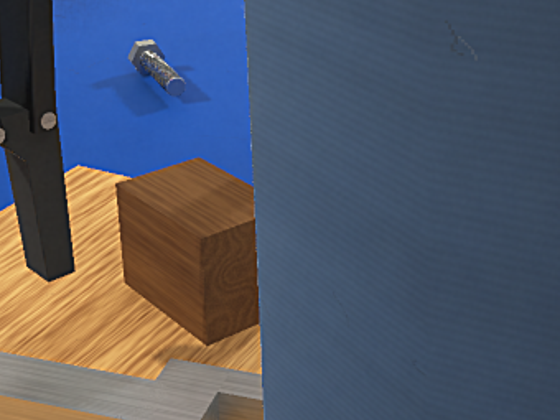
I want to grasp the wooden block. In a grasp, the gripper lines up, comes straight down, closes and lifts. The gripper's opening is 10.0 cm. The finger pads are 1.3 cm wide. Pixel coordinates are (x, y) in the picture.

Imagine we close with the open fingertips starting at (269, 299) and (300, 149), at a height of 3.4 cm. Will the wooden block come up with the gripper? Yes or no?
No
